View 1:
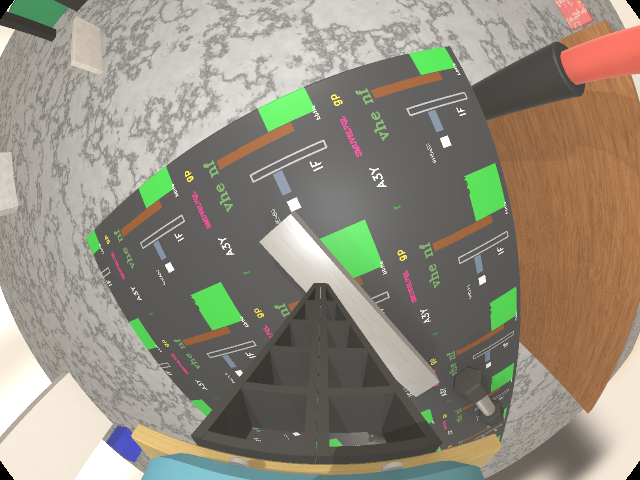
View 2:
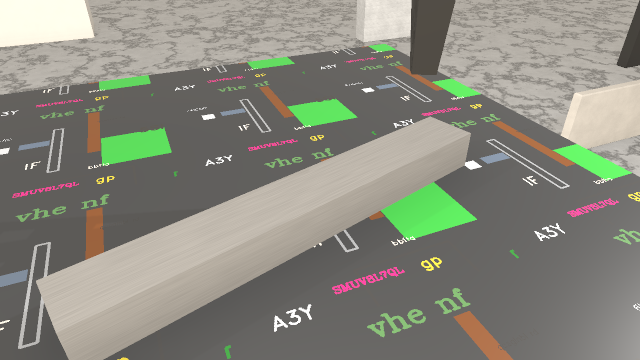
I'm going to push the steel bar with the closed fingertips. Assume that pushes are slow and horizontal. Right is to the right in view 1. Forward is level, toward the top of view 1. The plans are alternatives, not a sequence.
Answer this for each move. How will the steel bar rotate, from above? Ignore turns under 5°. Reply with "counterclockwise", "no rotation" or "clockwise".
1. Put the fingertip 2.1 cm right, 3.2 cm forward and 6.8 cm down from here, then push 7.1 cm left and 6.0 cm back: counterclockwise
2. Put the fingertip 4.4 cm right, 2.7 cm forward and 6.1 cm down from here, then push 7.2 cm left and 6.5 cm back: counterclockwise
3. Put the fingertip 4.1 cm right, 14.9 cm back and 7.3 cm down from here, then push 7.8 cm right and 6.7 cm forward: counterclockwise
